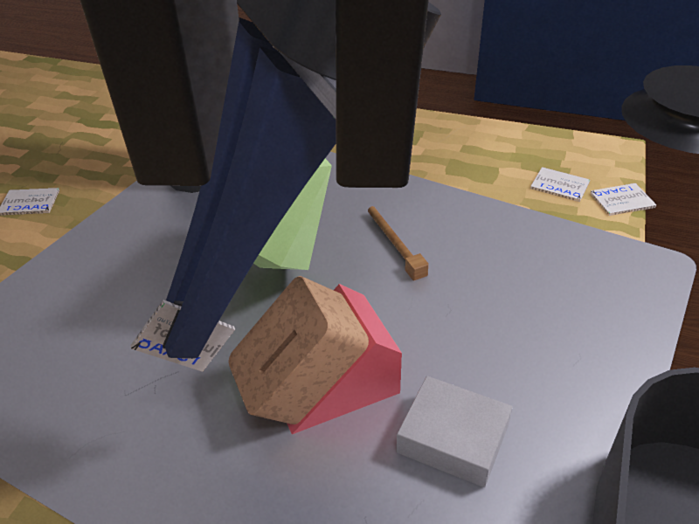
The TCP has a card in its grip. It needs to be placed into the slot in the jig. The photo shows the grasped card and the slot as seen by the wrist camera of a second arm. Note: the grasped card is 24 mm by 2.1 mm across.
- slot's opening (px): (277, 352)
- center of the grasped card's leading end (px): (218, 349)
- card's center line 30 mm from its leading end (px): (151, 326)
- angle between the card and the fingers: 77°
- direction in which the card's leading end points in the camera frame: [0.73, 0.36, 0.58]
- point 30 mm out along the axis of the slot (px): (222, 334)
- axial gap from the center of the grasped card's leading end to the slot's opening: 26 mm
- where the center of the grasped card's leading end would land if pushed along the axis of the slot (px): (266, 363)
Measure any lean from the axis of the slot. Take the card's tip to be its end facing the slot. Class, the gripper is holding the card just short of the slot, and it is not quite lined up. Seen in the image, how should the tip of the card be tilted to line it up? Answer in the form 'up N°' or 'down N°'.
up 2°
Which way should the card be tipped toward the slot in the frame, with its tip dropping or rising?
rising
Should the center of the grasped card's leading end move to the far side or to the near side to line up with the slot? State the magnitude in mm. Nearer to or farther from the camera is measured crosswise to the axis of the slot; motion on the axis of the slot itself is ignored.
near side, 5 mm
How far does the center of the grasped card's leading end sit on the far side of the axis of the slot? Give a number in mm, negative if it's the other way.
5
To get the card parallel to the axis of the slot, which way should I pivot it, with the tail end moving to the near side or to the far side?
near side
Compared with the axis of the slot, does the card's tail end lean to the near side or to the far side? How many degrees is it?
far side, 8°
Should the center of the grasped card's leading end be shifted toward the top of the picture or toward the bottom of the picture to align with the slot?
up
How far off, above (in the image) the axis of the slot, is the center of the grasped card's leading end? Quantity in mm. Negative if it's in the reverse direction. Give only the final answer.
-6
